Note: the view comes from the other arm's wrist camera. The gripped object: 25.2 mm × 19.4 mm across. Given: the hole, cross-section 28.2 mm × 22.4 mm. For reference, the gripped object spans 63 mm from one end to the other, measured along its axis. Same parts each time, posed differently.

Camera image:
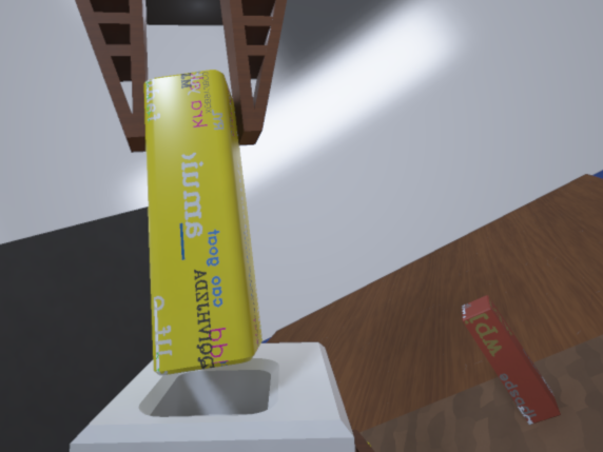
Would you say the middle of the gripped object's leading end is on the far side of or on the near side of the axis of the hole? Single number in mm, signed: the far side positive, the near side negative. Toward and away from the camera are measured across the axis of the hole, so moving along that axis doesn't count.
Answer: -2.0
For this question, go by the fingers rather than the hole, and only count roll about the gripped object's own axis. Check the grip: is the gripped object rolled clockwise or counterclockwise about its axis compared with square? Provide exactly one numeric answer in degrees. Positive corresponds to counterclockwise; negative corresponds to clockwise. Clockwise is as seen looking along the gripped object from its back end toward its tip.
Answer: -15
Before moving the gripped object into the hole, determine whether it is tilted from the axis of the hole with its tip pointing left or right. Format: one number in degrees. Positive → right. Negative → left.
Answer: 6
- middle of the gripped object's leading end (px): (214, 358)
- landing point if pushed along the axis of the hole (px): (214, 386)
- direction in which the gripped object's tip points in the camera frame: [0.14, 0.93, -0.34]

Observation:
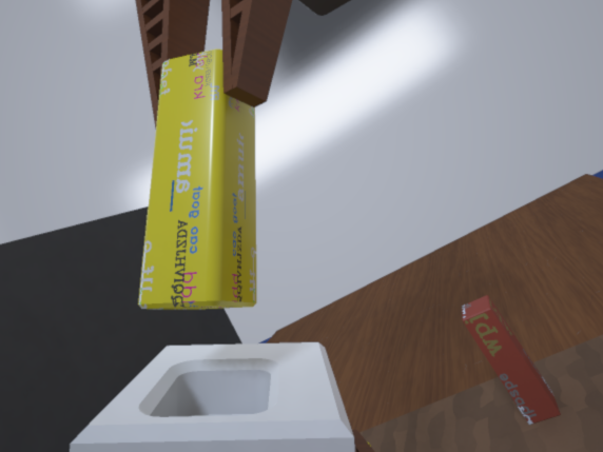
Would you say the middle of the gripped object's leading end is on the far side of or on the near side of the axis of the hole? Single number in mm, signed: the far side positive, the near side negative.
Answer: 4.0
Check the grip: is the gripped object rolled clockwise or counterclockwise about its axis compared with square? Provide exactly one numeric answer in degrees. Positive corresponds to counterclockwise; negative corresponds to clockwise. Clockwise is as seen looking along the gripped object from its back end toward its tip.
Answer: 24
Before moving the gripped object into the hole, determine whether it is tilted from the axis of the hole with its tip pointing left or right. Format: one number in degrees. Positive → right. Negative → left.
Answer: -1
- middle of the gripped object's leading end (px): (201, 307)
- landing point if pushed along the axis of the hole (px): (200, 377)
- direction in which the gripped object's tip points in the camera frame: [0.03, 0.91, -0.41]

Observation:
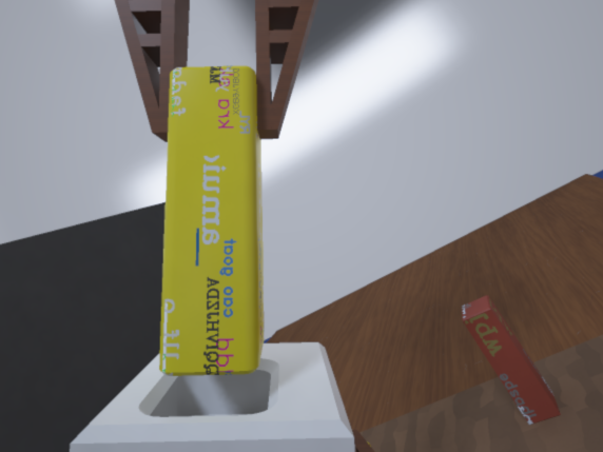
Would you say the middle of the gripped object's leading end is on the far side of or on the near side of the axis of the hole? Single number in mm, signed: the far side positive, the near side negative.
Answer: 0.0
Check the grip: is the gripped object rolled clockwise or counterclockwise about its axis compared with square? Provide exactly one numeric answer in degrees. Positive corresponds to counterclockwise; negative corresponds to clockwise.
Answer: 0
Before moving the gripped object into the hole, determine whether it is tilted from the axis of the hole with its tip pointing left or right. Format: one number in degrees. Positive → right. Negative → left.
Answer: 0
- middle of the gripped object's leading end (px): (217, 356)
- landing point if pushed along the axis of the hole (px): (217, 382)
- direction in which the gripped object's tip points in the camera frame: [0.03, 0.98, -0.22]

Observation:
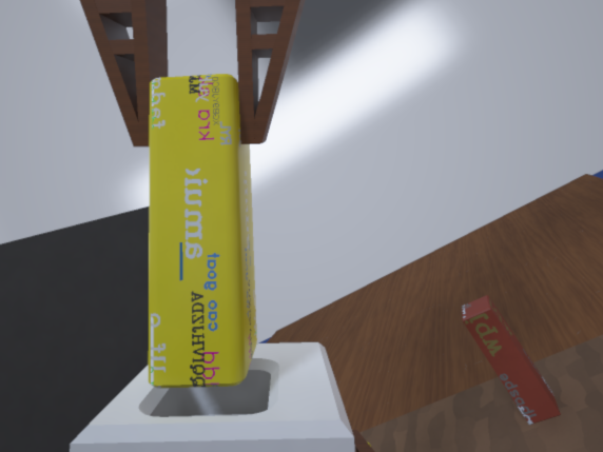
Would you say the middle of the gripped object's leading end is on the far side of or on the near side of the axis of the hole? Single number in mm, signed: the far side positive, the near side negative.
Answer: 2.1
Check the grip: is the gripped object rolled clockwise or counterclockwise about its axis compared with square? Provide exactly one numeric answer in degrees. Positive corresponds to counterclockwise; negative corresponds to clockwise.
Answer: 0
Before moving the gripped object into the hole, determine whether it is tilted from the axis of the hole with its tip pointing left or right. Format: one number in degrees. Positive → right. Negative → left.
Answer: 2
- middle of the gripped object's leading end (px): (208, 363)
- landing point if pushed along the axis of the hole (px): (208, 379)
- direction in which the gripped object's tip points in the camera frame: [0.05, 0.99, -0.16]

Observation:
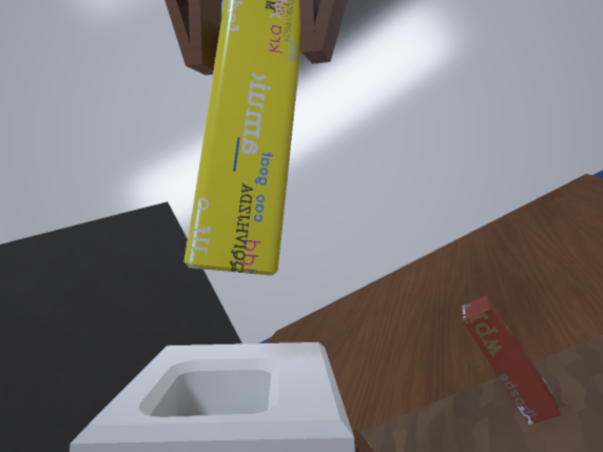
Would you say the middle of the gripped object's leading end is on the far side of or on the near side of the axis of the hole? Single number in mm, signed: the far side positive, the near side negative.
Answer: 0.0
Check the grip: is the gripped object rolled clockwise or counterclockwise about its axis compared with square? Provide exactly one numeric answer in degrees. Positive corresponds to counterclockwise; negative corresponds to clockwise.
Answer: 26
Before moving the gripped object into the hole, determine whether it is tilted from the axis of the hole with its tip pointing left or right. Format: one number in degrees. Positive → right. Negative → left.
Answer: -8
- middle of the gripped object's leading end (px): (229, 265)
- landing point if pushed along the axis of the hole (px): (229, 381)
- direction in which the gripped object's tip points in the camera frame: [-0.11, 0.97, -0.22]

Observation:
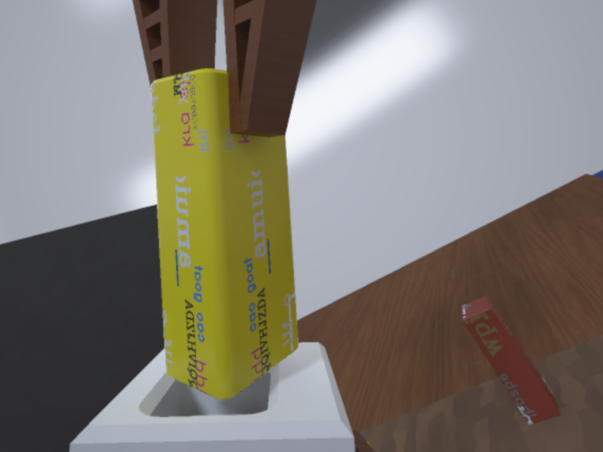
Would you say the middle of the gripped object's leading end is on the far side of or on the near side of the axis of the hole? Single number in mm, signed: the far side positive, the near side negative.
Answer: 1.2
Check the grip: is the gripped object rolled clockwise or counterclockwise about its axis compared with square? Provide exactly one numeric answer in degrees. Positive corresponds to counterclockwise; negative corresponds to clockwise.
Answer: 5
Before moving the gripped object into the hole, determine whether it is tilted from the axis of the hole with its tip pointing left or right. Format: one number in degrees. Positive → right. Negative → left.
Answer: 3
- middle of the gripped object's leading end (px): (235, 361)
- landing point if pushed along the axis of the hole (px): (235, 379)
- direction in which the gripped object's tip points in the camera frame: [0.06, 1.00, -0.02]

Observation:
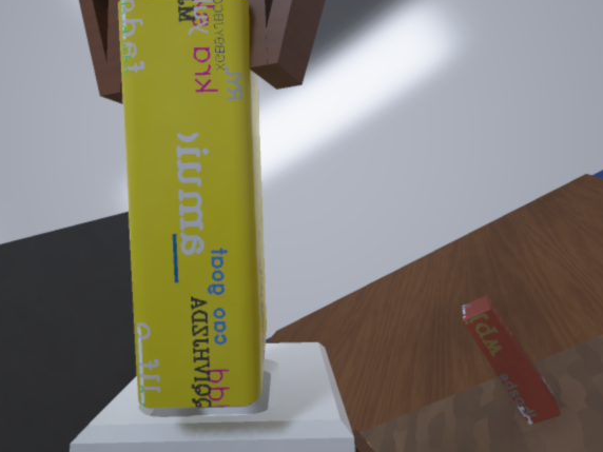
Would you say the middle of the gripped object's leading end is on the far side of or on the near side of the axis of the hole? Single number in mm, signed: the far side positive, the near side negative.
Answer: -16.0
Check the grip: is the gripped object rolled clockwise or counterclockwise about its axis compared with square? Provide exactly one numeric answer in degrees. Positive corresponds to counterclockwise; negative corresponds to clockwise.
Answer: 21
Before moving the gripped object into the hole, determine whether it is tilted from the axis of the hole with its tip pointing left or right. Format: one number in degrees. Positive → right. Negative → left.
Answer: 3
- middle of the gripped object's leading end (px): (211, 362)
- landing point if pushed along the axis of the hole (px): (210, 415)
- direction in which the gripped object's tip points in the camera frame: [0.03, 1.00, 0.05]
